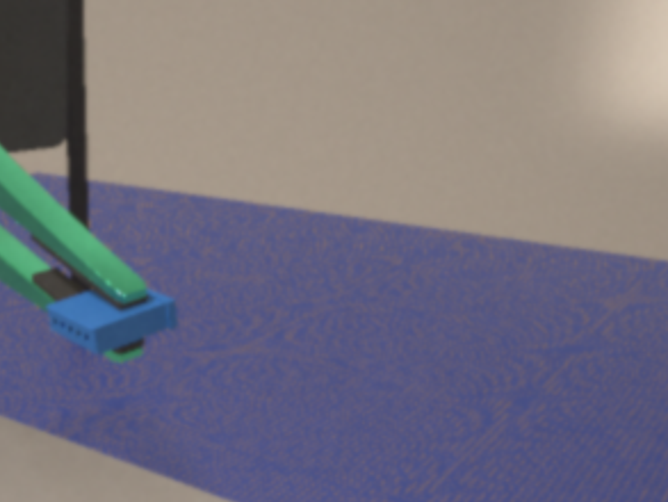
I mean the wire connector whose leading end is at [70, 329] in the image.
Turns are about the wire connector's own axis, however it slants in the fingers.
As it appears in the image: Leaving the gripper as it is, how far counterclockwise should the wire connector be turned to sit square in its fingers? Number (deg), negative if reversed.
-13

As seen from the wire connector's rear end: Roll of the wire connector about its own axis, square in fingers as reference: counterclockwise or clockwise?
Clockwise

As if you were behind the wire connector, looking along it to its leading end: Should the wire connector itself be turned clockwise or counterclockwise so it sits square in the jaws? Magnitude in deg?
Counterclockwise, 13°

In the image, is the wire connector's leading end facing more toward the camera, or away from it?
Toward
